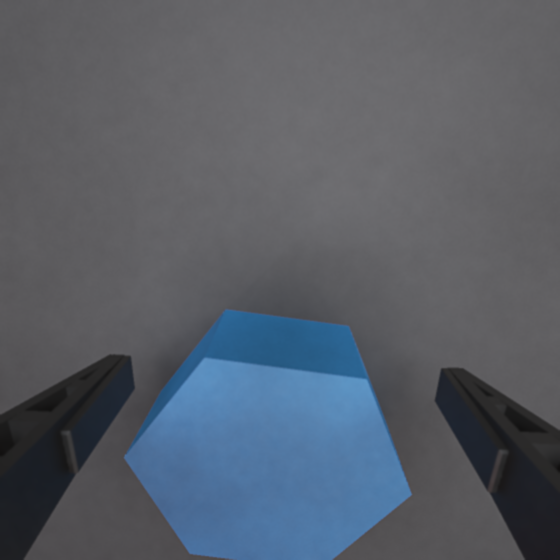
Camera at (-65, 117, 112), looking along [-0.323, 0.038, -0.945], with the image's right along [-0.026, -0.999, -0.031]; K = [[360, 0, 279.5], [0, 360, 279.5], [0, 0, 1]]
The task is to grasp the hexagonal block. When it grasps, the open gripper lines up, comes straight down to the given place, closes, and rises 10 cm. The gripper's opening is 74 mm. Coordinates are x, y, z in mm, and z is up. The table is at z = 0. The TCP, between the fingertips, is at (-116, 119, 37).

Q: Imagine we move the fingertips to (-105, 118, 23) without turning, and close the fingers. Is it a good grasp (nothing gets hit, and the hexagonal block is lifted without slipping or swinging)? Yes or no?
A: No

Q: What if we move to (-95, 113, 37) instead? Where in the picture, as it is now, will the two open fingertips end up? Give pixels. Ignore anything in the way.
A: (146, 291) and (476, 302)

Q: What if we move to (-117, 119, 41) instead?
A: (126, 384) and (443, 397)

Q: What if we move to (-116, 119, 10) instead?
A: (169, 320) and (404, 329)

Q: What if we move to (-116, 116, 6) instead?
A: (182, 317) and (409, 326)

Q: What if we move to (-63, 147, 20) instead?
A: (18, 143) and (320, 152)

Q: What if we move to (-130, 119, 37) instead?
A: (142, 417) and (430, 429)
